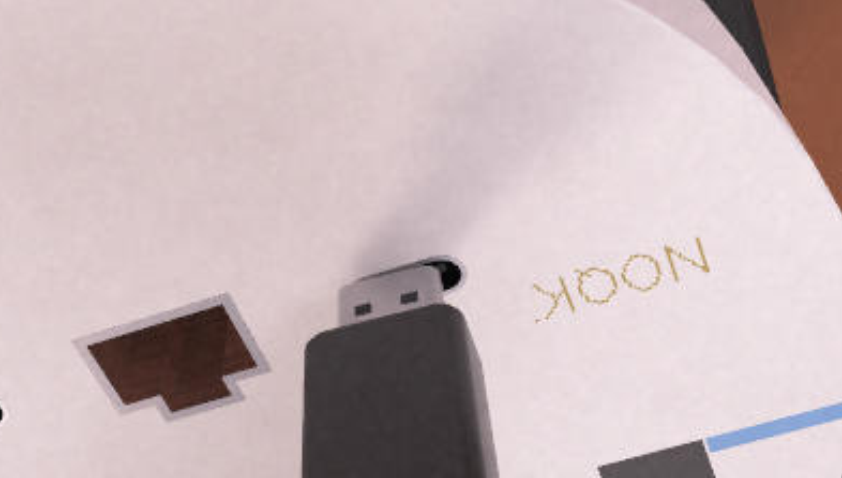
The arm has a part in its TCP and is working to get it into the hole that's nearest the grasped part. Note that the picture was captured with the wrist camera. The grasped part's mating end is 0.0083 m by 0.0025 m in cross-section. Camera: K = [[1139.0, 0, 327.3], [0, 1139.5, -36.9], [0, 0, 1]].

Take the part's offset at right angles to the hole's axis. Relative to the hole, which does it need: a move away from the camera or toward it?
away
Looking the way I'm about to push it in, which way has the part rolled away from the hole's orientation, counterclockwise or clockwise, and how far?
Clockwise, 3°.
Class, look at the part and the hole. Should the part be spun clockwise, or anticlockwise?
anticlockwise
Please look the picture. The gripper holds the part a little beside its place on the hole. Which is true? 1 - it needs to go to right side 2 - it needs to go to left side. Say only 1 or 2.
1
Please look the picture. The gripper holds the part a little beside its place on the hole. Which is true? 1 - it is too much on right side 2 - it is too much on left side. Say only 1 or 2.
2
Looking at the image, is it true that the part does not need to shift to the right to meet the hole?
No
